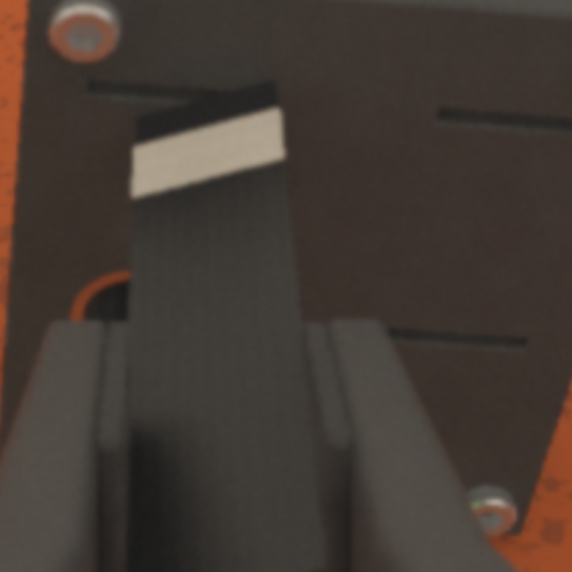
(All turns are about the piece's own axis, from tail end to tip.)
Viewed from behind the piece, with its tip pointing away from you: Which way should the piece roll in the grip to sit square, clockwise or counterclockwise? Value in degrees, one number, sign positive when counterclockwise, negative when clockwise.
-19.1
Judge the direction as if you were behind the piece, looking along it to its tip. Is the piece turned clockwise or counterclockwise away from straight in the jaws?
counterclockwise
